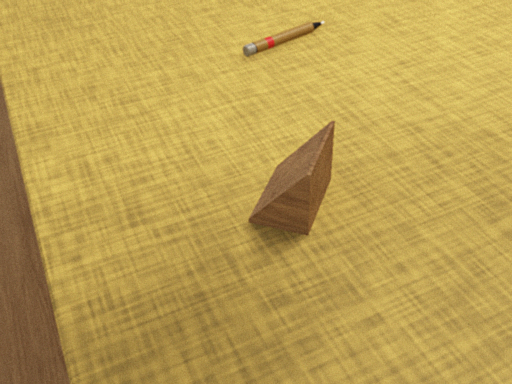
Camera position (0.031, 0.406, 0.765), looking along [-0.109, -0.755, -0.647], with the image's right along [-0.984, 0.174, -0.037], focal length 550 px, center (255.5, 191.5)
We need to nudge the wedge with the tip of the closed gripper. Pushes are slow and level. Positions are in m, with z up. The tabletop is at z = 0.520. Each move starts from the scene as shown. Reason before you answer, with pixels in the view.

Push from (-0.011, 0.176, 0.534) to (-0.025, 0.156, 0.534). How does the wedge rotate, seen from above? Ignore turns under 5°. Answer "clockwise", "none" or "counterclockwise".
Center of mass: (300, 182)
Path: (274, 232) to (288, 207)
The line of the push goes through the center of mass.
That leaves almost no lever to turn it.
Answer: none

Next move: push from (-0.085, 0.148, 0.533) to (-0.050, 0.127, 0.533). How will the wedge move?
Center of mass: (300, 182)
Path: (376, 186) to (315, 175)
Looking along the push, its line passes 0.015 m right of the center of mass.
Pushing on the right turns it counterclockwise.
Answer: It slides, and turns counterclockwise by about 25° (seen from above).
